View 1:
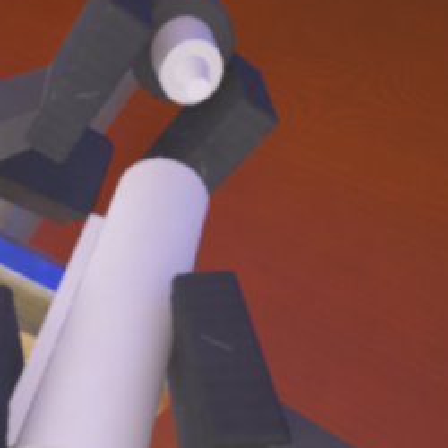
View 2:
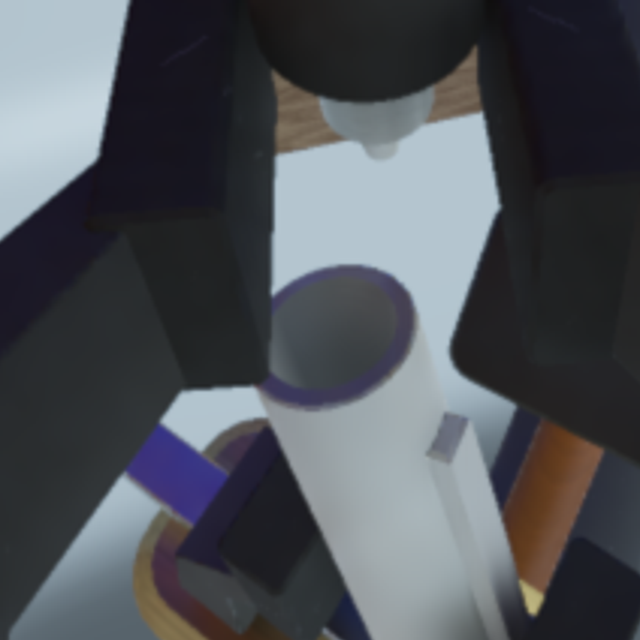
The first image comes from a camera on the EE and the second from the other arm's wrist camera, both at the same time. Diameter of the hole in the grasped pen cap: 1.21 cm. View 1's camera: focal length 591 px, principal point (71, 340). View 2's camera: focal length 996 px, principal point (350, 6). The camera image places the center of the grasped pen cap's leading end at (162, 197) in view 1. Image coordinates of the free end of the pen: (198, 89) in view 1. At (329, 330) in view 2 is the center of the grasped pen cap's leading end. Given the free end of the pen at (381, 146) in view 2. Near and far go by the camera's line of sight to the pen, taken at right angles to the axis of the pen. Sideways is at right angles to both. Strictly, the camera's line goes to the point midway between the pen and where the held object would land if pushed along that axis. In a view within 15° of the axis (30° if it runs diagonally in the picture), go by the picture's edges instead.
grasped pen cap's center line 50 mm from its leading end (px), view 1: (84, 439)
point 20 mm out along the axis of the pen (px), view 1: (222, 143)
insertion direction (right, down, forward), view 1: [0.00, -0.68, 0.74]
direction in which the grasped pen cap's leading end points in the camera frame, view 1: [0.29, -0.75, 0.60]
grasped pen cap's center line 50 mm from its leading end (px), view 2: (443, 620)
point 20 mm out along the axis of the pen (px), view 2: (391, 246)
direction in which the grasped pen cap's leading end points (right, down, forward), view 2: [-0.25, -0.83, -0.51]
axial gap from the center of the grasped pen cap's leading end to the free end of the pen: 3 mm
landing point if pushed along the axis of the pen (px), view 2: (326, 317)
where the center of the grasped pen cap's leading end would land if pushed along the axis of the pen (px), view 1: (160, 190)
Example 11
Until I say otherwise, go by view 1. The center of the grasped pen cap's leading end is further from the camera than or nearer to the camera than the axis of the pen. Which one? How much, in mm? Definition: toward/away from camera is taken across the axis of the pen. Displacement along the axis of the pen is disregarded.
further, 15 mm
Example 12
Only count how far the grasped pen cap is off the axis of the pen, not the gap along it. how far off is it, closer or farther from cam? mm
farther, 15 mm
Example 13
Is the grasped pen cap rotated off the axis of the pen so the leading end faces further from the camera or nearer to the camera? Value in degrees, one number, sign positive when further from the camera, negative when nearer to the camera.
-2
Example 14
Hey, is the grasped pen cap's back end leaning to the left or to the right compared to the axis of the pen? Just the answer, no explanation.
left
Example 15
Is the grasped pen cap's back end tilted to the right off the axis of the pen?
no
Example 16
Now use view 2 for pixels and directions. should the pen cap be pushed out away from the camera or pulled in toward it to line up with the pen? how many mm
pushed out away from the camera, 17 mm
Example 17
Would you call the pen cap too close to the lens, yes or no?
Yes
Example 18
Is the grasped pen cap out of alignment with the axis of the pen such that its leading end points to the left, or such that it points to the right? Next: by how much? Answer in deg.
left, 8°
